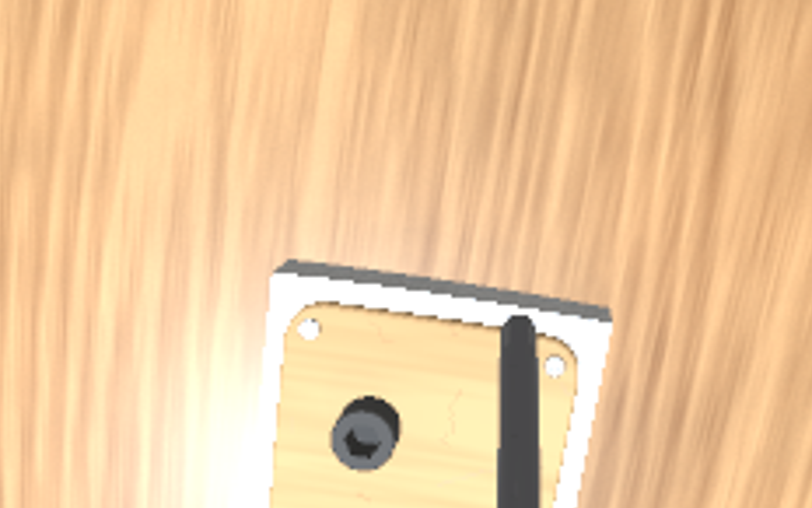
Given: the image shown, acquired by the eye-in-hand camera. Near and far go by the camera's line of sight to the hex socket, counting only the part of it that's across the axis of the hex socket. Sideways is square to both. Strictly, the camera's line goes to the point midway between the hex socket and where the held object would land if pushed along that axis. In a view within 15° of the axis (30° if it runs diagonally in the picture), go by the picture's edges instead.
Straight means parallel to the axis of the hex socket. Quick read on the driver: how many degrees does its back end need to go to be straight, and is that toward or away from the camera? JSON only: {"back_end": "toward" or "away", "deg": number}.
{"back_end": "toward", "deg": 17}
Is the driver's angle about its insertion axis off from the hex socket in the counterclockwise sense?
Yes.
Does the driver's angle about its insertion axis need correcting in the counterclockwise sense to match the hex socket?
No.
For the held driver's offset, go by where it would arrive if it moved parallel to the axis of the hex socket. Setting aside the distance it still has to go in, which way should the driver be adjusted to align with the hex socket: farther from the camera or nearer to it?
Farther
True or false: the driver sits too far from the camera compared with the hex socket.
False
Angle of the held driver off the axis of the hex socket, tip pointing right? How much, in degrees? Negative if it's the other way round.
-10
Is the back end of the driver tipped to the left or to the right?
right
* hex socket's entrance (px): (362, 441)
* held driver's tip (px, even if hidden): (518, 327)
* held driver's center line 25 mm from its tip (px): (518, 404)
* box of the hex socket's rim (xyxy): [344, 424, 380, 458]
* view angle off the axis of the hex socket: 22°
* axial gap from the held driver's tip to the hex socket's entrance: 2.3 mm
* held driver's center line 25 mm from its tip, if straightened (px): (510, 362)
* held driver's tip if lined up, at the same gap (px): (360, 445)
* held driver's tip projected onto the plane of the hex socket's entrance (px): (519, 324)
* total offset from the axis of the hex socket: 40.1 mm
